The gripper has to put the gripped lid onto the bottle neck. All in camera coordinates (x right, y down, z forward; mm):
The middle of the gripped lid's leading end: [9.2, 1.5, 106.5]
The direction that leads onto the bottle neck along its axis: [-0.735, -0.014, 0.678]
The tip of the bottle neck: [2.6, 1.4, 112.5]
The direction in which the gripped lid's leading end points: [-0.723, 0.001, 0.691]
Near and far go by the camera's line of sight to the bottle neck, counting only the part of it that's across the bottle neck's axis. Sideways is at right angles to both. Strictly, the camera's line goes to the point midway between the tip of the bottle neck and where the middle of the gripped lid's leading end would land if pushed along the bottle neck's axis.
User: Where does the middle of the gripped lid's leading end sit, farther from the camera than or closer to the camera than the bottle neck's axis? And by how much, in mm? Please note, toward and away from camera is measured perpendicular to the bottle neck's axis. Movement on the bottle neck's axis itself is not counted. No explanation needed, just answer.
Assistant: 0 mm
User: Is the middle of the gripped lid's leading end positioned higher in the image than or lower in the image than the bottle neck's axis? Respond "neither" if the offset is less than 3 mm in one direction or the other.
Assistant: neither
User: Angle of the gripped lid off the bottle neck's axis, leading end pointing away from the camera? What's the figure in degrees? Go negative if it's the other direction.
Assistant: 1
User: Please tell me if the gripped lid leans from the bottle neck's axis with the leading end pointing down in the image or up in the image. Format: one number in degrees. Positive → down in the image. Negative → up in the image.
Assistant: 1
